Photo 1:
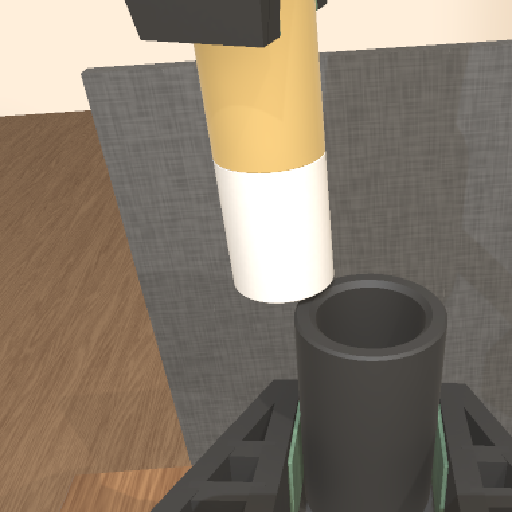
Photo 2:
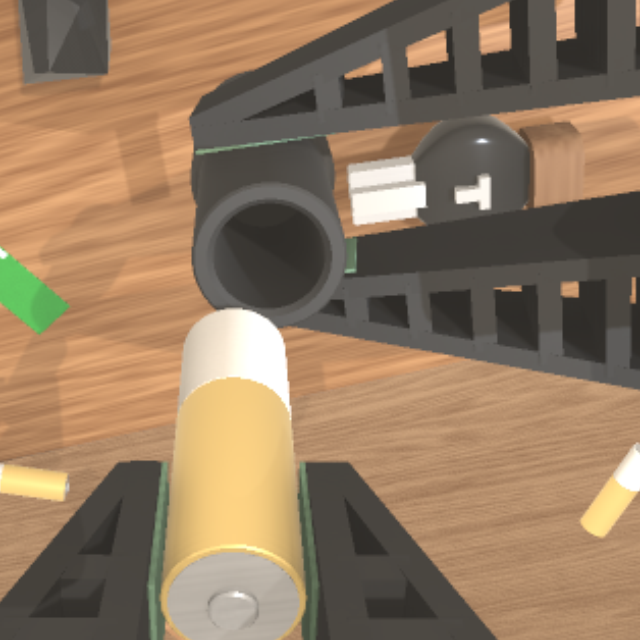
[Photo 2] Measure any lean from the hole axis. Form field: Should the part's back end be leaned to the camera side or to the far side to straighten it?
The back end should be leaned 3° to the camera side.
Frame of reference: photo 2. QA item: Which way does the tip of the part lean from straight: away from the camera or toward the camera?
The tip leans 3° toward the camera.
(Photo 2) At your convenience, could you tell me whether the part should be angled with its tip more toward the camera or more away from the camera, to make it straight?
Away
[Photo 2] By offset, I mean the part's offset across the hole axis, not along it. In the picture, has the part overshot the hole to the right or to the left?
It has overshot to the left.
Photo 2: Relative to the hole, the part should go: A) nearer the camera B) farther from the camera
A
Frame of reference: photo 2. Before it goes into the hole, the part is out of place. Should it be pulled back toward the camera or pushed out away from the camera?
Pulled back
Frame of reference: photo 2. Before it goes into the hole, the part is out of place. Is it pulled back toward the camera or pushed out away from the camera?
Pushed out
